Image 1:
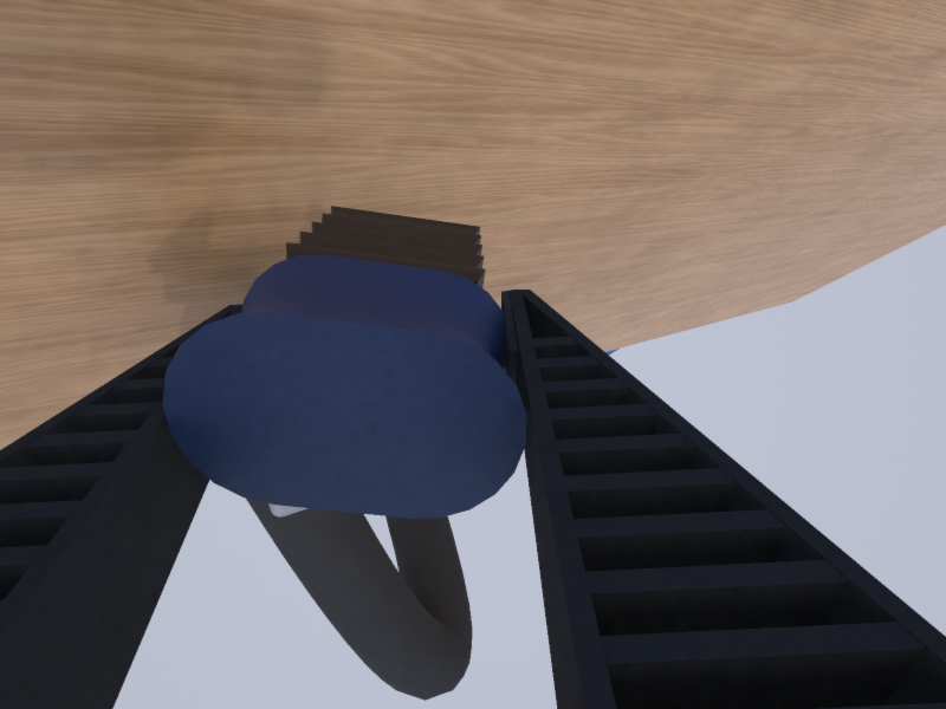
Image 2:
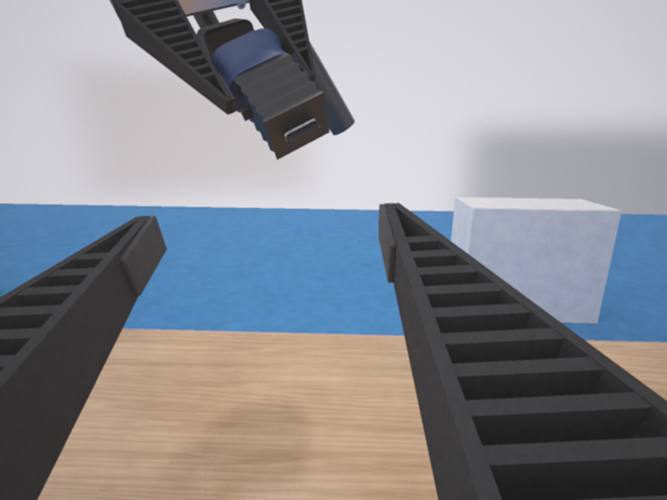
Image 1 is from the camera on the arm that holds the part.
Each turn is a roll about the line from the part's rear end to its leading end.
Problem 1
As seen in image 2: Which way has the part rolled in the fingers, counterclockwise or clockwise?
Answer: Counterclockwise
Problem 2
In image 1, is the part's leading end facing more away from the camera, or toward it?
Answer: Away
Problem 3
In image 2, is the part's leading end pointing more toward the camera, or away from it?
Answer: Toward
